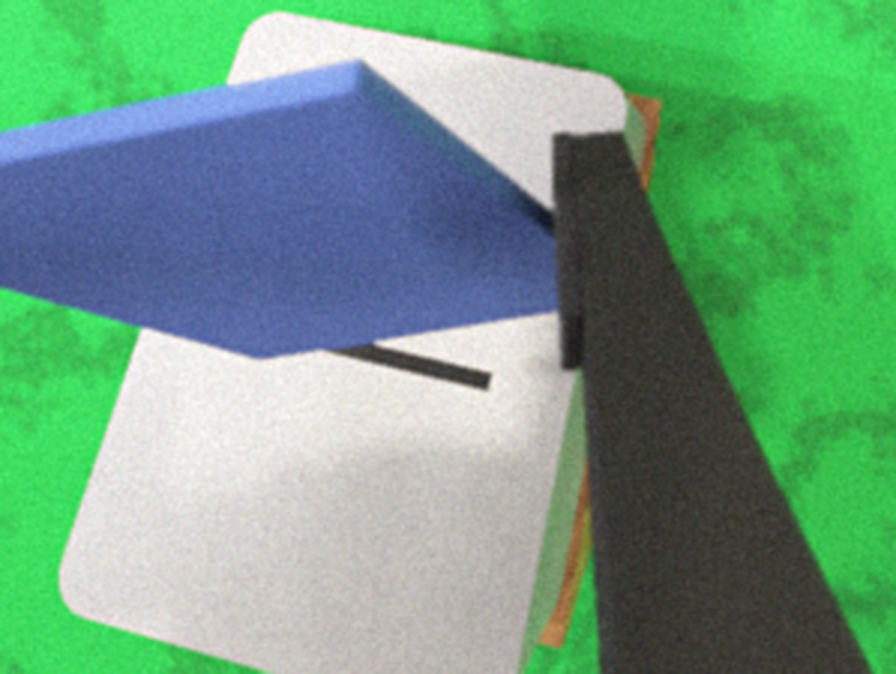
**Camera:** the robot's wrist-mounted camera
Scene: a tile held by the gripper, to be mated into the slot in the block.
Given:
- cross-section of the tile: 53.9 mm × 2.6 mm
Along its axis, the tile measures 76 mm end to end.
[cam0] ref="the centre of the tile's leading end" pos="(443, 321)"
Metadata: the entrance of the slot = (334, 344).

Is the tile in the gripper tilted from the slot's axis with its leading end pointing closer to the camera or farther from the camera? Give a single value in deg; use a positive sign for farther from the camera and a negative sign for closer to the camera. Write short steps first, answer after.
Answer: Leading end at (443, 321)
50 mm back along its center line: (229, 224)
If it were straight, that would be at (297, 365)
The difference has a component of 66.9 px farther from the camera
At about 10.92 px/mm, that's 66.9 / 10.92 = 6.1 mm
Its rear end leans asin(6.1 / 50) = 7° that way, so its leading end points closer to the camera
Answer: -7

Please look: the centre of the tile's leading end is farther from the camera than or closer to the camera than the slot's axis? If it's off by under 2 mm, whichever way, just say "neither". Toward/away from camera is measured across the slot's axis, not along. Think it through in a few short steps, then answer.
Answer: Leading end at (443, 321), slot at (334, 344)
Gap along the axis ≈ 36.2 mm
Pushed straight in, it lands at (500, 303)
Its miss has a component of 171.6 px closer to the camera
Scale that way ≈ 6.09 px/mm
Offset = 171.6 / 6.09 = 28.2 mm
Answer: Closer

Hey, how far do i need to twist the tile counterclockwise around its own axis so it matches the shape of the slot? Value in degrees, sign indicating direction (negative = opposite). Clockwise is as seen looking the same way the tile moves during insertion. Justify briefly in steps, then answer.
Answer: Across its leading end, its midline runs from (443, 331) to (444, 310)
Matched to the slot, that would run from (440, 331) to (447, 310)
So it's rolled about 19° counterclockwise
Answer: -19

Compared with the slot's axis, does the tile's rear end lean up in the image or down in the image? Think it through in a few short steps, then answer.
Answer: Leading end at (443, 321)
50 mm back along its center line: (229, 224)
If it were straight, that would be at (297, 365)
The difference has a component of 157.6 px up in the image
At about 11.68 px/mm, that's 157.6 / 11.68 = 13.5 mm
Its rear end leans asin(13.5 / 50) = 16° that way, so its leading end points down in the image
Answer: Up
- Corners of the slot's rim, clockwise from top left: (189, 299), (493, 372), (488, 392), (182, 318)
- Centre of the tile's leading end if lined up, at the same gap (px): (237, 371)
